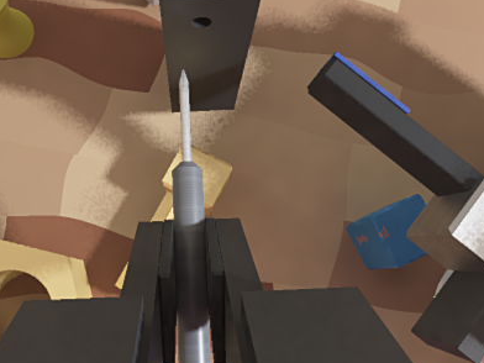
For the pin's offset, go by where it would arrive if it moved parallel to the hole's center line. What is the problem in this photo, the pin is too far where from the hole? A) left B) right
A

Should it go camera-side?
Yes.
